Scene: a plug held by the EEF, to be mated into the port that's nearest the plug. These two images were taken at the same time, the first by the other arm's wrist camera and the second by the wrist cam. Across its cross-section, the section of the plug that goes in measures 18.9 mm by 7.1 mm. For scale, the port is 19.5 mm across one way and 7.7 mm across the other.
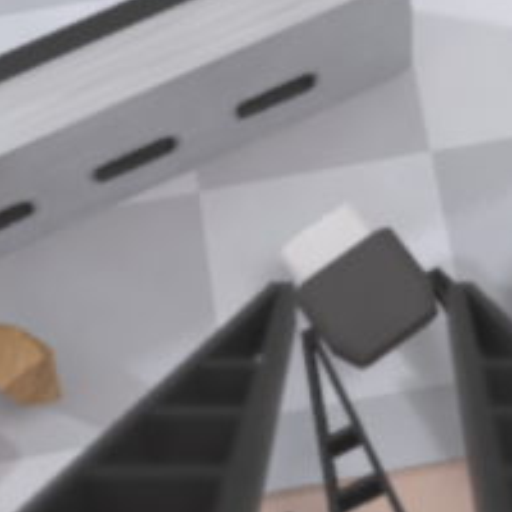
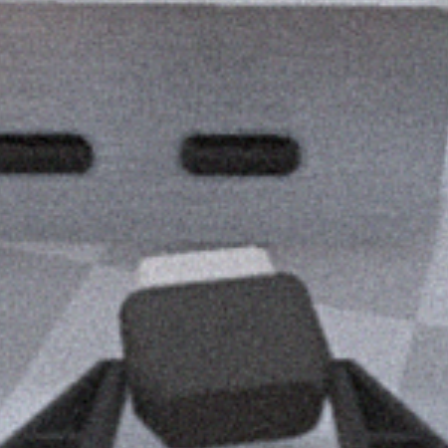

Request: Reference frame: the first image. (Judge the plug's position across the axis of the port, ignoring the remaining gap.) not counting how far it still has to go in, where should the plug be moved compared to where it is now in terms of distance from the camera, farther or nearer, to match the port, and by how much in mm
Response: farther, 1 mm
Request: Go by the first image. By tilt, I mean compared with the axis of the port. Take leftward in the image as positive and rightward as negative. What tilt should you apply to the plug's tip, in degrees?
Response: -10°
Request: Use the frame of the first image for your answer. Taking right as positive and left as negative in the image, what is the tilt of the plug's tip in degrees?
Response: -10°
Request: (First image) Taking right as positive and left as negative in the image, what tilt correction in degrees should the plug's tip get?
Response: 10°
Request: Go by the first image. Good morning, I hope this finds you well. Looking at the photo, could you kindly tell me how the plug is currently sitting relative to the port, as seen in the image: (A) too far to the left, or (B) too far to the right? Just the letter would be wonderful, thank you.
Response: A
